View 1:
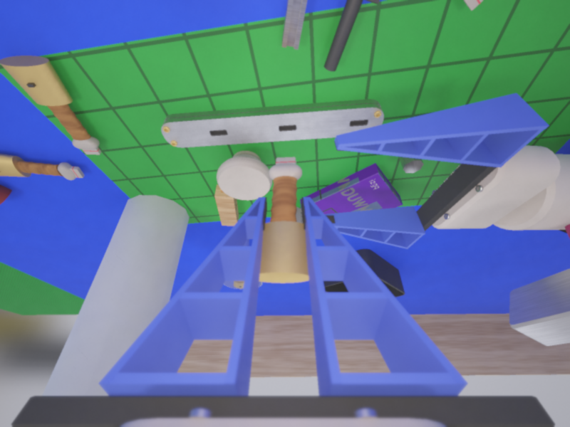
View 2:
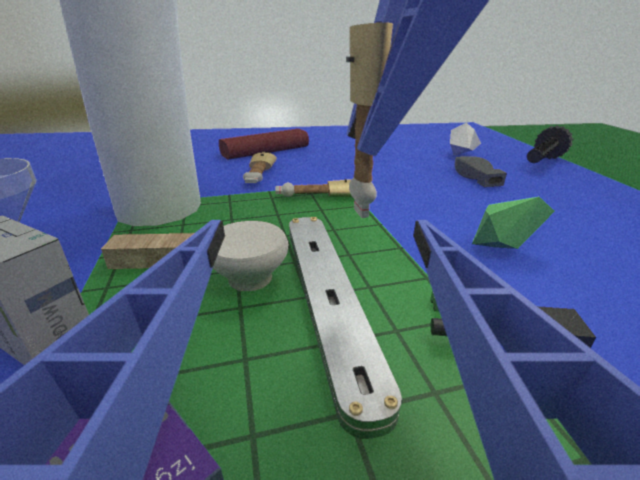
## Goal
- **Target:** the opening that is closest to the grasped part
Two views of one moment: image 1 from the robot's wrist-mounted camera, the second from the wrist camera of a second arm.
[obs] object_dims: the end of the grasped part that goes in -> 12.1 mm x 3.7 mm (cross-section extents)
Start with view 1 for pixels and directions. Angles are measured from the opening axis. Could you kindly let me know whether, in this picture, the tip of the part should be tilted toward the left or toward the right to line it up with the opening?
The tip should be tilted toward the left.
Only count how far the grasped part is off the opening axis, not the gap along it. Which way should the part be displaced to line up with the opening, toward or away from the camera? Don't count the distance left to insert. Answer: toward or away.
away
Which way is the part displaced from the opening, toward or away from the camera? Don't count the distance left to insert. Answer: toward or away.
toward
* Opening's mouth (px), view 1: (287, 128)
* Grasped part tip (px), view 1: (286, 159)
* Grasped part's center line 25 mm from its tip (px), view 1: (284, 190)
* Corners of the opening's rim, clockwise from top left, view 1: (279, 126), (295, 125), (295, 129), (279, 131)
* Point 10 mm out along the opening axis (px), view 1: (287, 136)
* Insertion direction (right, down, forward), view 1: [-0.01, -0.82, 0.57]
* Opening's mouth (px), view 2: (332, 296)
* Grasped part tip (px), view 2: (361, 213)
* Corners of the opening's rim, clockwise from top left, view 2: (325, 290), (333, 289), (339, 304), (331, 305)
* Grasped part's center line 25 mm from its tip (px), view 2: (363, 160)
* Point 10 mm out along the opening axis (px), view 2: (332, 281)
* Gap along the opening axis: 47.5 mm
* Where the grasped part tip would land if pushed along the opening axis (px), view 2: (356, 293)
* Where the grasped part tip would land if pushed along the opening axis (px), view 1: (285, 113)
